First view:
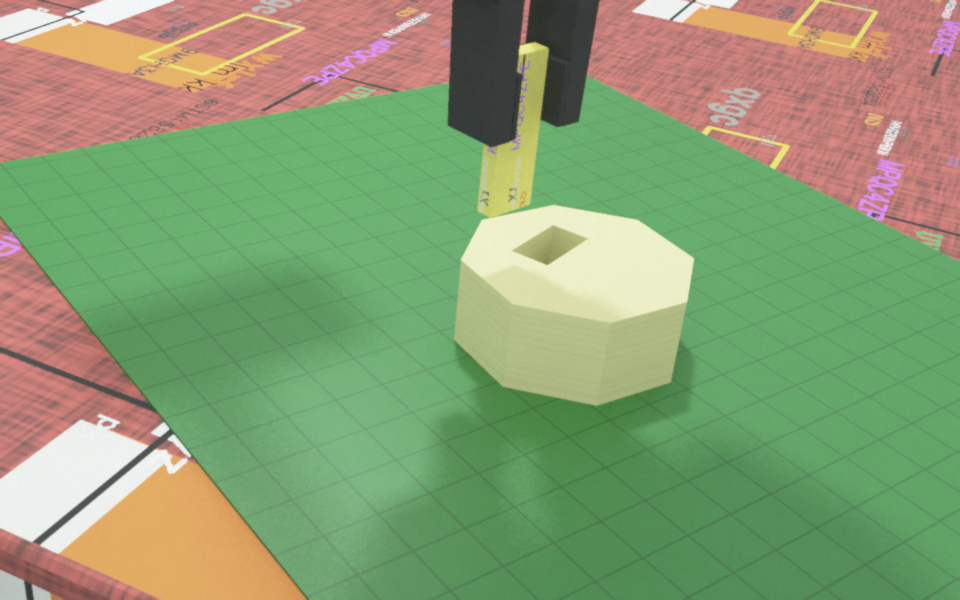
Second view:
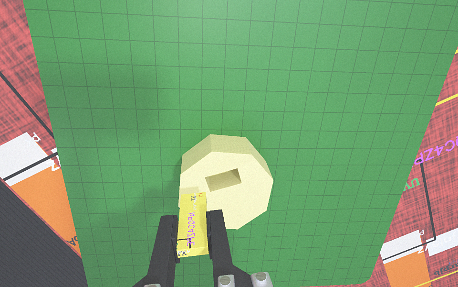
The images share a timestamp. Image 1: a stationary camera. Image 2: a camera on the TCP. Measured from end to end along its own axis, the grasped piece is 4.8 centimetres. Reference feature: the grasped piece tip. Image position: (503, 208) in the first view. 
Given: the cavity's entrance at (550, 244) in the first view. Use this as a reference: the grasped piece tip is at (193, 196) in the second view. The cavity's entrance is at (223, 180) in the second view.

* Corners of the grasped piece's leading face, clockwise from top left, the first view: (477, 211), (517, 198), (529, 204), (490, 218)
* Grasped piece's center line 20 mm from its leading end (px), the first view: (510, 144)
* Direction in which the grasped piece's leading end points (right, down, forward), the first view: [-0.09, 0.86, 0.51]
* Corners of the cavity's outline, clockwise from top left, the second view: (204, 177), (237, 168), (241, 183), (210, 191)
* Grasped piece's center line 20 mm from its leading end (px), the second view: (193, 216)
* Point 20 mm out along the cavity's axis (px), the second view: (225, 197)
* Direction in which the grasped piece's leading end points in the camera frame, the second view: [-0.09, -0.45, 0.89]
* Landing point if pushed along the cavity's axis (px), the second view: (194, 181)
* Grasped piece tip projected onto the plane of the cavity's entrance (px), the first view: (498, 261)

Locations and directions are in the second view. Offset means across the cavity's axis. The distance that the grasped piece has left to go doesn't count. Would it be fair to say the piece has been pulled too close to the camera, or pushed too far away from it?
pulled

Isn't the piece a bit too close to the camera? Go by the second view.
Yes

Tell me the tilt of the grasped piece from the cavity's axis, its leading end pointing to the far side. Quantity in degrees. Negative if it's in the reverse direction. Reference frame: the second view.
0

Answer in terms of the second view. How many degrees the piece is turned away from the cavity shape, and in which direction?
12° clockwise

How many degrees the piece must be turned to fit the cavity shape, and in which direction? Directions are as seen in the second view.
12° counterclockwise
